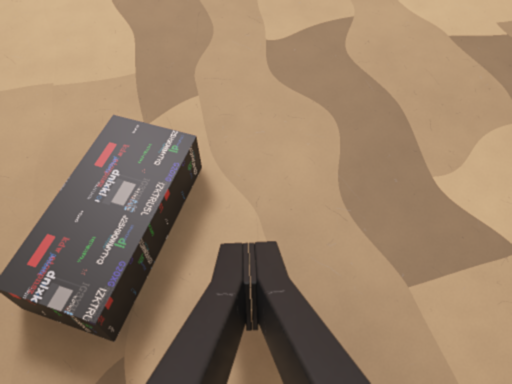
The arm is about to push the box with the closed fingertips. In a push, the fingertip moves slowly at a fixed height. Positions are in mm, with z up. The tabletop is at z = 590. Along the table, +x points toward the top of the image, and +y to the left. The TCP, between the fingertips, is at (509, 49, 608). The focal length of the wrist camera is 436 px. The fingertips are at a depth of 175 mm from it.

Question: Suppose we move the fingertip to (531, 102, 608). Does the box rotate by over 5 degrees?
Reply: No.

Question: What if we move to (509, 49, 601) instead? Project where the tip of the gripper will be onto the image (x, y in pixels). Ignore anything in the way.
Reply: (249, 271)

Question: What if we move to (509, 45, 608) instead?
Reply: (260, 263)

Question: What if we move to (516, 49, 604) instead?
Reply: (249, 252)
